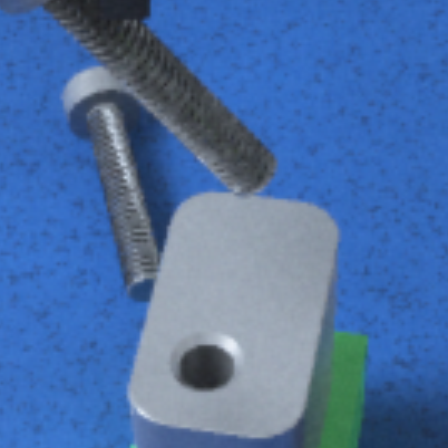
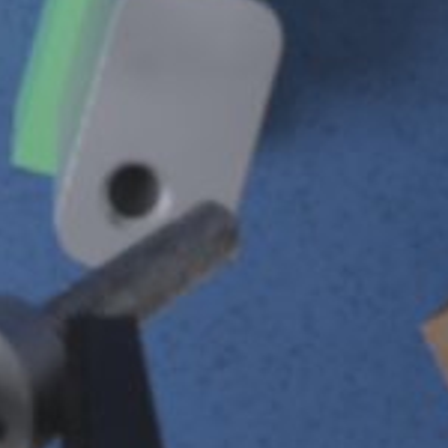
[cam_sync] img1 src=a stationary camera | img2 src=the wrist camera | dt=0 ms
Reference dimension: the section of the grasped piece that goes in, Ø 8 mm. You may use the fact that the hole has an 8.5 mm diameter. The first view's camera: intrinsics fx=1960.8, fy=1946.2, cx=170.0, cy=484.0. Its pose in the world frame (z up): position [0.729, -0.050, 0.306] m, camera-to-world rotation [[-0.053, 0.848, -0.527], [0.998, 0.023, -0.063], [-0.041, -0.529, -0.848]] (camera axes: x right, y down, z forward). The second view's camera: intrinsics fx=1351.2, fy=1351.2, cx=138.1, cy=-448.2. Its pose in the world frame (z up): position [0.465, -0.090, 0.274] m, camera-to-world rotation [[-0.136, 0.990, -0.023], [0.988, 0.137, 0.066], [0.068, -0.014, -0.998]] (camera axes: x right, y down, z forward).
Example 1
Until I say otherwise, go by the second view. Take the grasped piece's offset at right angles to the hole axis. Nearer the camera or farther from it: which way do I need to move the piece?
Farther from it.

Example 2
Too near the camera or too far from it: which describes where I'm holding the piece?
Too near the camera.

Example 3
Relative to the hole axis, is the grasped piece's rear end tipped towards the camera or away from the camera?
towards

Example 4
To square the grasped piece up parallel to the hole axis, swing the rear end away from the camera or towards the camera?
away

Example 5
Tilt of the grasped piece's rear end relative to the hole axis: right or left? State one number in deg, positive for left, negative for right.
32

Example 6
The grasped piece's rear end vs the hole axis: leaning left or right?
left

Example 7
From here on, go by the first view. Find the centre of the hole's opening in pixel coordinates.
[206, 361]

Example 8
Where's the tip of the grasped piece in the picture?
[255, 175]

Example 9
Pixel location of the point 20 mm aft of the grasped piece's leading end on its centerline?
[169, 90]

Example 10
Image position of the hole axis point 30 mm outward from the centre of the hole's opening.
[201, 235]

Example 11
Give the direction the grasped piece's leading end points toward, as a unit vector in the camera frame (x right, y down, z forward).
[0.60, 0.47, 0.65]

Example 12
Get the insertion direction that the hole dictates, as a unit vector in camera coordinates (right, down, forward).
[0.04, 0.53, 0.85]

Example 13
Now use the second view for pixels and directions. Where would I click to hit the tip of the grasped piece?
[214, 230]

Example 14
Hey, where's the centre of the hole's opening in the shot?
[134, 195]

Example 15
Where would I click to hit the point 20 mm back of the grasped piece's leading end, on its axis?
[138, 283]

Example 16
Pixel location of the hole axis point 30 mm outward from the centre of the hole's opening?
[149, 301]

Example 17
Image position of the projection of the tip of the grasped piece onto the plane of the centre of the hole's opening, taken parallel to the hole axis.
[189, 133]

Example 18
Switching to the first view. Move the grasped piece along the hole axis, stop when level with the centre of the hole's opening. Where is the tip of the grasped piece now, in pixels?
[256, 307]

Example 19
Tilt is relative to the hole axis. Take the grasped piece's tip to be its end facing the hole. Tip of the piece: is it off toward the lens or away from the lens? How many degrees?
Toward the lens, 4°

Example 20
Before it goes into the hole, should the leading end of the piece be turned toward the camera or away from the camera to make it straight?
away
